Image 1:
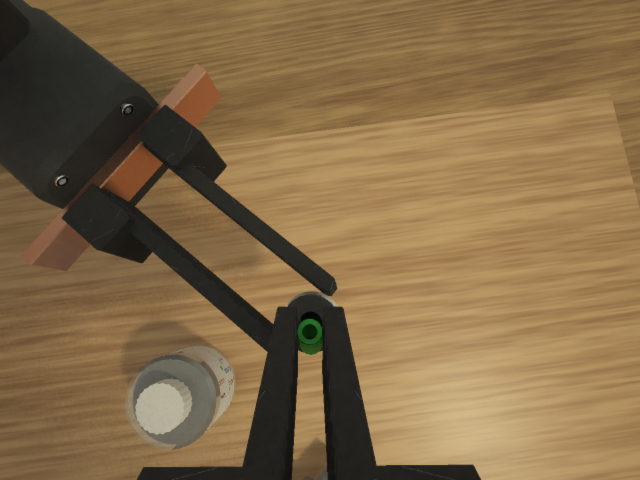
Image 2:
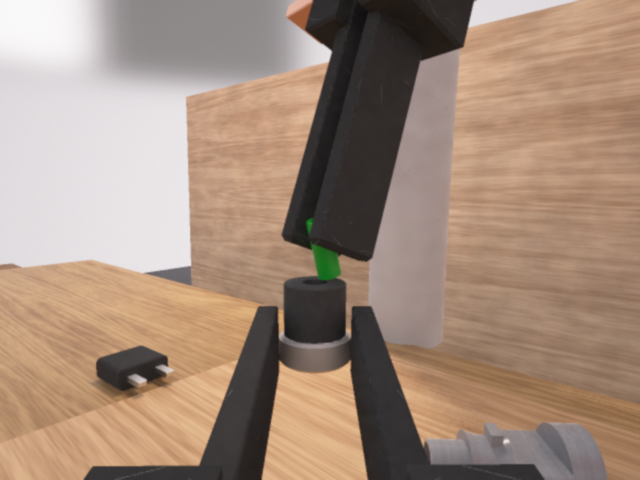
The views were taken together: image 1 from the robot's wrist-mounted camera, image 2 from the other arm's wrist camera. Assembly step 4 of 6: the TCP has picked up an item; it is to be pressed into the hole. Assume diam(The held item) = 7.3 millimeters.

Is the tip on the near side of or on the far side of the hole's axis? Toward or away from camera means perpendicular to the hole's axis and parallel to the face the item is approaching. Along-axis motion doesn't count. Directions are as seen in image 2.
far side

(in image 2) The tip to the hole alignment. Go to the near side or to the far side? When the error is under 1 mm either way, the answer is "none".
near side

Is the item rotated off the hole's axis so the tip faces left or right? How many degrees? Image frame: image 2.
right, 11 degrees

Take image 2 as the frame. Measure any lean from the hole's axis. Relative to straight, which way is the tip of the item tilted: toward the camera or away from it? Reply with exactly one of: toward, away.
away
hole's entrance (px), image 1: (310, 323)
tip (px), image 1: (311, 343)
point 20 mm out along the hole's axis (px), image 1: (308, 326)
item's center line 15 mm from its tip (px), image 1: (310, 333)
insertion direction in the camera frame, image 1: [0.01, 0.15, 0.99]
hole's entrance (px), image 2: (314, 282)
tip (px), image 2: (329, 275)
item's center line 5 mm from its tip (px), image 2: (326, 260)
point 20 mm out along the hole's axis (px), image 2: (314, 215)
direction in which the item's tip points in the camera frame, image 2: [0.20, 0.94, 0.27]
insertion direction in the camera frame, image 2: [0.00, 0.99, 0.11]
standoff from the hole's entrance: 1 mm
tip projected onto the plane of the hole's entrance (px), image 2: (329, 279)
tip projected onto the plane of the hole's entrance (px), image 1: (311, 342)

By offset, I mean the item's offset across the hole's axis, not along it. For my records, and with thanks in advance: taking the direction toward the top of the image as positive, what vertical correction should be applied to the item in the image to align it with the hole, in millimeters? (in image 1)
+6 mm

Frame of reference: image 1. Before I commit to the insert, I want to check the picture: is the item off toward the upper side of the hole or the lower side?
It's off toward the lower side in the picture.
